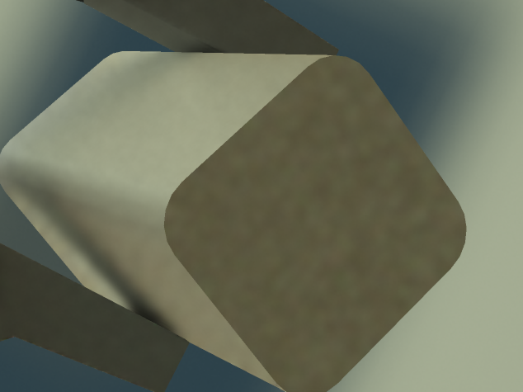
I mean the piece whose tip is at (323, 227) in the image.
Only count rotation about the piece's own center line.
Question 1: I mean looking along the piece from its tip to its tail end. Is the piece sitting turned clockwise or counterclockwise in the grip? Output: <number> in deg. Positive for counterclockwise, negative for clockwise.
-21
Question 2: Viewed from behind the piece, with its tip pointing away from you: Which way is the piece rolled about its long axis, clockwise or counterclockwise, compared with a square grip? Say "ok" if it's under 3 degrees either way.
Counterclockwise
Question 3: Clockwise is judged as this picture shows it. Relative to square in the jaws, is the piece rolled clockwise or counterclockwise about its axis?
Clockwise
